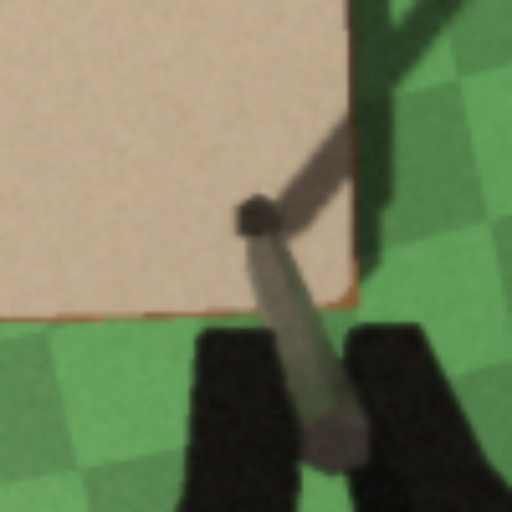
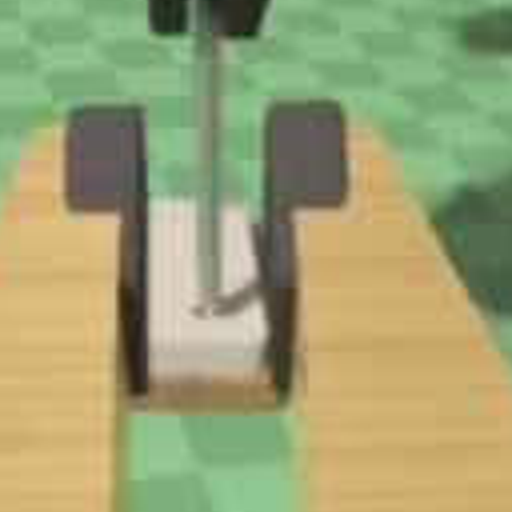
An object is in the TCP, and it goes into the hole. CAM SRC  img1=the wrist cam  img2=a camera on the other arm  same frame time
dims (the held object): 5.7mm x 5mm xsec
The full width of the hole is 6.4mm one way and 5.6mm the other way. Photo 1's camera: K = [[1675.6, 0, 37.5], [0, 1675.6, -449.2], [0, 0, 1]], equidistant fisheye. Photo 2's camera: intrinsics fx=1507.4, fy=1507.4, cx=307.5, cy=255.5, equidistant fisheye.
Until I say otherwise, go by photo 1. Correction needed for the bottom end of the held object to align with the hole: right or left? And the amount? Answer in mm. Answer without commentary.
0 mm
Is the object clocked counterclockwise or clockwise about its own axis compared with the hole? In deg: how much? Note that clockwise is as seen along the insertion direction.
Clockwise, 3°
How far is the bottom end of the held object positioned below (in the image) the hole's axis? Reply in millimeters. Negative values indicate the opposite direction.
4
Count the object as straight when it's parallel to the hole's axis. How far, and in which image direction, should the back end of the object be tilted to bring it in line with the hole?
4° to the right
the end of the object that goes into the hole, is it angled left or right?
right
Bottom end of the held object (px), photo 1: [266, 254]
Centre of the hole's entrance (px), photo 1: [260, 218]
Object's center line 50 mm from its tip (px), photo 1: [300, 350]
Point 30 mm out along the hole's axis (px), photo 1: [299, 258]
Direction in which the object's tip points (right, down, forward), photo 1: [0.07, 0.24, 0.97]
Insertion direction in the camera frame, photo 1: [-0.01, 0.25, 0.97]
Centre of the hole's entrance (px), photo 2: [207, 309]
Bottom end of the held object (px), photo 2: [209, 297]
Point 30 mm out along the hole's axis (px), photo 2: [217, 178]
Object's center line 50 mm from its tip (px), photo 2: [208, 66]
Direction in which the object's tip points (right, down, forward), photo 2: [-0.03, 0.85, 0.53]
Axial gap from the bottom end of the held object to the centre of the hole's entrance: 5 mm
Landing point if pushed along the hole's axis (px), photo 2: [208, 319]
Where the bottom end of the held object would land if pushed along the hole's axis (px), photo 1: [260, 247]
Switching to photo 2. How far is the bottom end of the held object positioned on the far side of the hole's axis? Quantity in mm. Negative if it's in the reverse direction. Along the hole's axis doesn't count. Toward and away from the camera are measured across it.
-4
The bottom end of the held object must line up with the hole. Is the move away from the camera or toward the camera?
Away
